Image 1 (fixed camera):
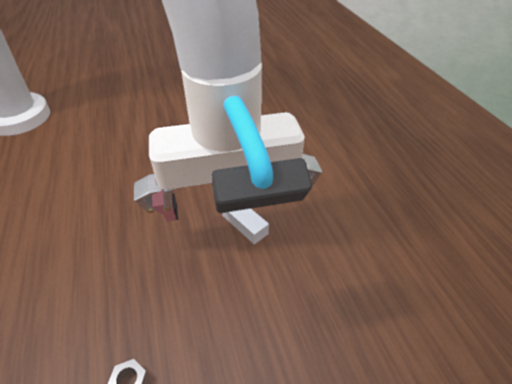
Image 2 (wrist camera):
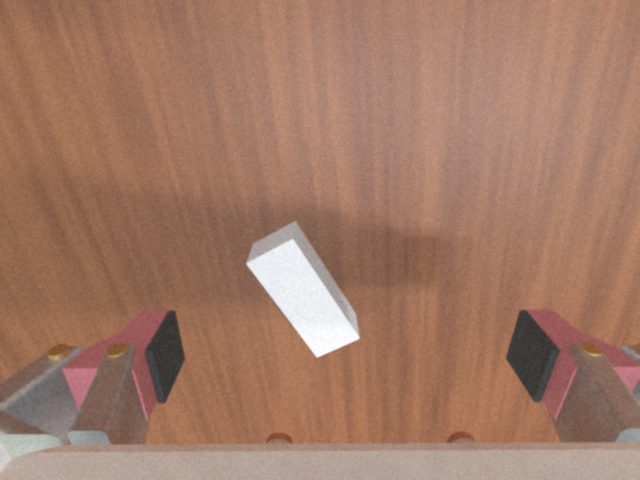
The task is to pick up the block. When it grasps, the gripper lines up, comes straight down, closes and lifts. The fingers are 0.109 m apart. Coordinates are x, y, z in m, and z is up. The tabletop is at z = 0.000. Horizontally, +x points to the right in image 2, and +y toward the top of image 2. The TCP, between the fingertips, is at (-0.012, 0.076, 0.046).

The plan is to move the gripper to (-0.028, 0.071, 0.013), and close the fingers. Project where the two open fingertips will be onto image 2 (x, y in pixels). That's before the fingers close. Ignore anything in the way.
(172, 292) and (434, 291)

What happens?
It's held firmly, and lifts cleanly.

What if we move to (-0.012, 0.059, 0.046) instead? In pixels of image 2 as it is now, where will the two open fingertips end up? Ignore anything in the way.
(189, 373) and (500, 372)

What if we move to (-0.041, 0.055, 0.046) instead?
(109, 382) and (417, 381)
